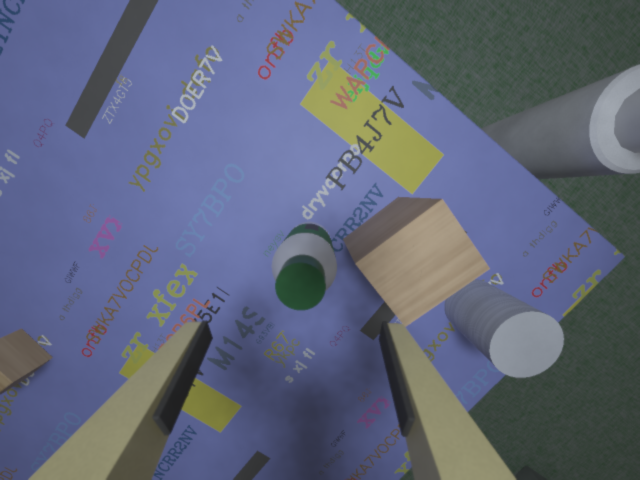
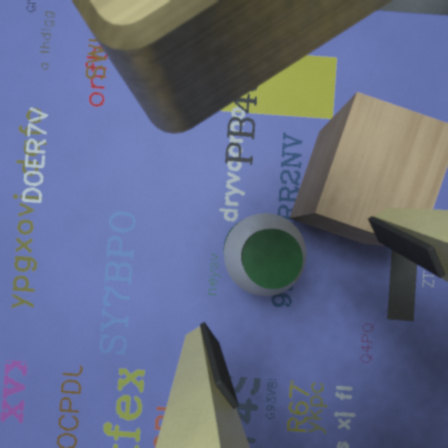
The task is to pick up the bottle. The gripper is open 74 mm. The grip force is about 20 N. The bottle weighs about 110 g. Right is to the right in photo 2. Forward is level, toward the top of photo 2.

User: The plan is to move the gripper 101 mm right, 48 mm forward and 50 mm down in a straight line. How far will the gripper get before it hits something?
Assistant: All the way
